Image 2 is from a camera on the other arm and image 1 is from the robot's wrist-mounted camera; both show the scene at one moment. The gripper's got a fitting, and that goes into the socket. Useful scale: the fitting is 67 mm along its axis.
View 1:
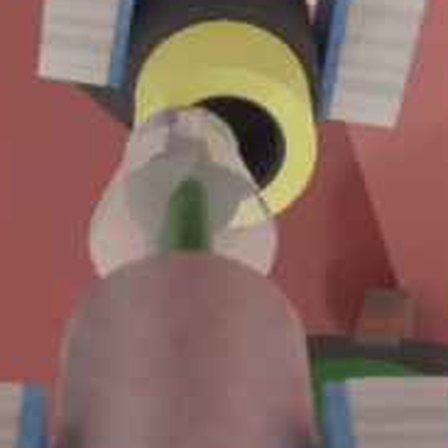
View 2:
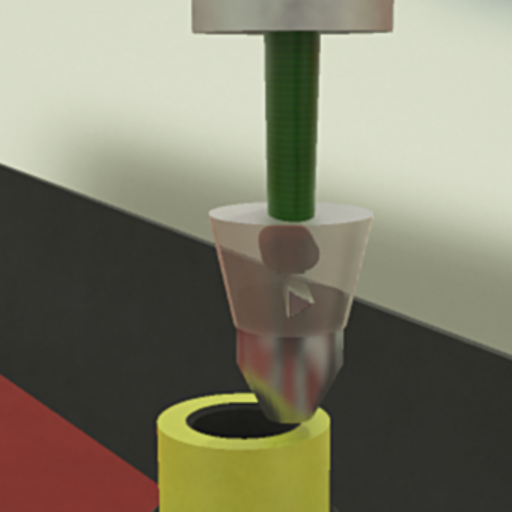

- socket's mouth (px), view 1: (225, 149)
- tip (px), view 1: (181, 128)
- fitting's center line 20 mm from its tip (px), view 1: (183, 237)
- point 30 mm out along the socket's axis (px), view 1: (235, 330)
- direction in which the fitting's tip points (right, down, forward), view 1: [-0.02, -0.40, 0.92]
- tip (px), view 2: (289, 415)
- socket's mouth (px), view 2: (243, 419)
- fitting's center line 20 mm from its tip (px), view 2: (290, 217)
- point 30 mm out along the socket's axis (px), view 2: (241, 123)
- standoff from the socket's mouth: 0.12 cm
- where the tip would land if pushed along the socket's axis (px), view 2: (289, 426)
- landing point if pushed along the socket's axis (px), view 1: (181, 122)

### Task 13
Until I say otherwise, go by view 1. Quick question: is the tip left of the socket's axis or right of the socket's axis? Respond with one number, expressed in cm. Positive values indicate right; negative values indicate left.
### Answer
-0.41

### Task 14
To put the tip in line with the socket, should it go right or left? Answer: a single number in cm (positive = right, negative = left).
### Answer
0.41

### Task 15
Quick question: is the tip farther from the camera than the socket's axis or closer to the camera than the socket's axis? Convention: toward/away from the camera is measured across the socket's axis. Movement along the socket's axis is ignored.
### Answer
closer

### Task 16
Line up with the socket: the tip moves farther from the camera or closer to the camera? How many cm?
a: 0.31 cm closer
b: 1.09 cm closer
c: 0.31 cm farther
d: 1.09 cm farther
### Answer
c

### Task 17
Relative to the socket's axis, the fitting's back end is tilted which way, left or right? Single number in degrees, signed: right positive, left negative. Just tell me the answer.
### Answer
0.1

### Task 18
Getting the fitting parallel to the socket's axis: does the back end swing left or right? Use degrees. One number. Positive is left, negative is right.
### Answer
0.1

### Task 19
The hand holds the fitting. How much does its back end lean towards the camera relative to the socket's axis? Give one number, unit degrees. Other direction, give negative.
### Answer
1.0
